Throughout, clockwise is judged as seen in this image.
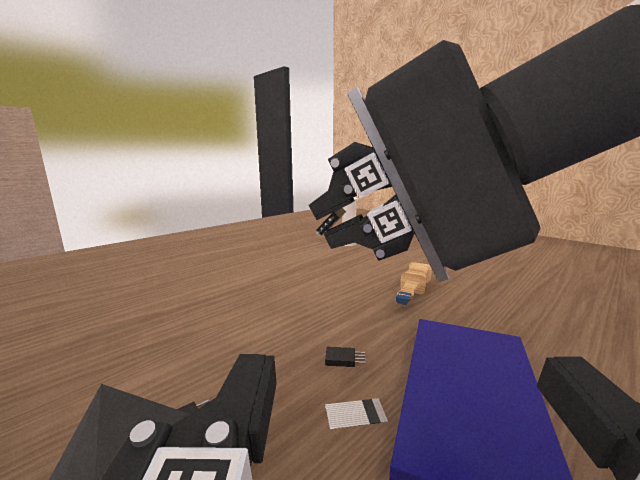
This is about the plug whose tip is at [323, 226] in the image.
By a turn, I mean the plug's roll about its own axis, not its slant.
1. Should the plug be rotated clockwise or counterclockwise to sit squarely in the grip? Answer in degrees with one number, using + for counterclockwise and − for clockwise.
-19
